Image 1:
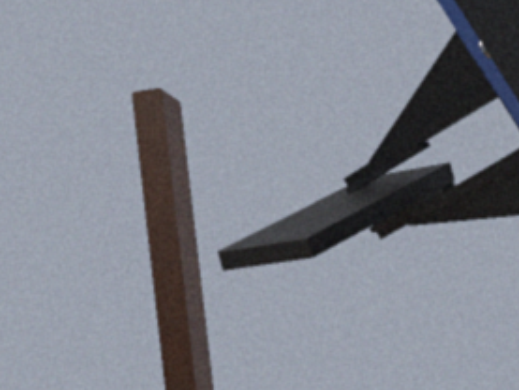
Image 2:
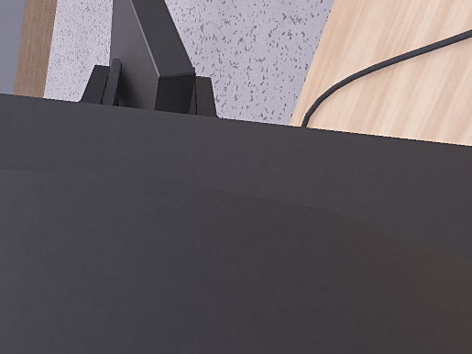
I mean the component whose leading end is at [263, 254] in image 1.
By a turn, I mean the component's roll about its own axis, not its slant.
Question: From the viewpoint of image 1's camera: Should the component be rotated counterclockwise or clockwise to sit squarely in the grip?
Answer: counterclockwise
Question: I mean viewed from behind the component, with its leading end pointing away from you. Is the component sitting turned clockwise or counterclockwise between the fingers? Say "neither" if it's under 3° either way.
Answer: counterclockwise
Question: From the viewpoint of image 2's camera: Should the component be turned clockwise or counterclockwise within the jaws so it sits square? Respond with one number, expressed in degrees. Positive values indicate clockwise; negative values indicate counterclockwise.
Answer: 19
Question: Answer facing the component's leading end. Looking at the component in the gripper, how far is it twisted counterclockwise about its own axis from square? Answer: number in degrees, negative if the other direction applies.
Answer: -19
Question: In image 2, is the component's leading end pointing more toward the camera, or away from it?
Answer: away
